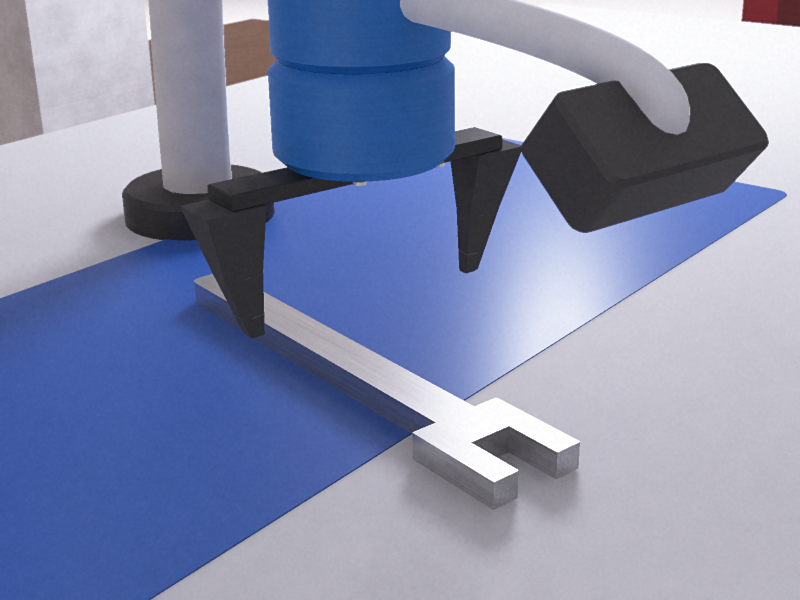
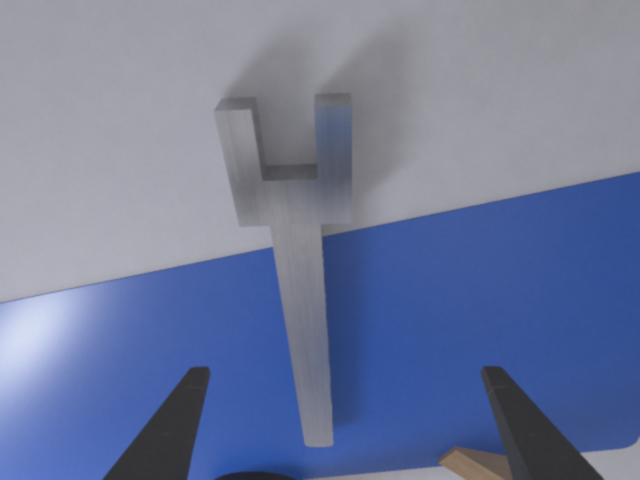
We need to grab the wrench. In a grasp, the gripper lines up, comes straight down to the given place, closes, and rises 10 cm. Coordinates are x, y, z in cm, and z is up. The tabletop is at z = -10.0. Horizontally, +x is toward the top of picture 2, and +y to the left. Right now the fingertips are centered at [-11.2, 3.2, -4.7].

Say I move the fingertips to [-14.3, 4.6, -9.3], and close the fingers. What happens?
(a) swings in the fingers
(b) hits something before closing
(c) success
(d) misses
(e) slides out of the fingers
c

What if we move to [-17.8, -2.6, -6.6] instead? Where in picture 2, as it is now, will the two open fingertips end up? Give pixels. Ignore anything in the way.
[358, 411] and [552, 411]

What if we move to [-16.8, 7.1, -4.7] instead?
[142, 441] and [356, 442]

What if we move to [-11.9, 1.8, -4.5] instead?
[250, 385] and [517, 385]

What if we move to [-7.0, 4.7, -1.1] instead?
[59, 404] and [517, 404]

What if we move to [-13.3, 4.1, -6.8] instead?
[208, 353] and [431, 353]

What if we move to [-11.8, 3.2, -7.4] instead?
[227, 318] and [456, 317]

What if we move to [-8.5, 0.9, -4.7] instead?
[269, 317] and [583, 316]
